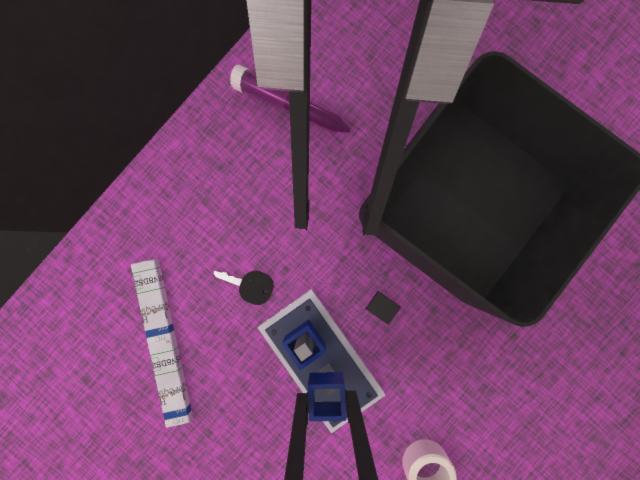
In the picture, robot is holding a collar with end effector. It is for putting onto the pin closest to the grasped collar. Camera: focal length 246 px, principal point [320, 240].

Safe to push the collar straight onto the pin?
Not yet. Twist the collar 32 degrees counterclockwise, as seen from its back end. Then guide it straight on.
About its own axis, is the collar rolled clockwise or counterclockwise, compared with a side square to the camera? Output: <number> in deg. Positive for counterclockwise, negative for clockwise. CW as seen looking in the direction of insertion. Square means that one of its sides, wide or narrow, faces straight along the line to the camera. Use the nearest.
3
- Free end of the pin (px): [328, 387]
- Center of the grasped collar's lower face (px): [327, 389]
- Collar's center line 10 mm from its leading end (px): [326, 398]
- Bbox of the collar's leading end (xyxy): [309, 371, 345, 406]
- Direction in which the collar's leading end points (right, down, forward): [0.04, -0.02, 1.00]
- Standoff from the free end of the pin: 1 mm
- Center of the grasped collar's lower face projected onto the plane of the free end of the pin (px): [327, 388]
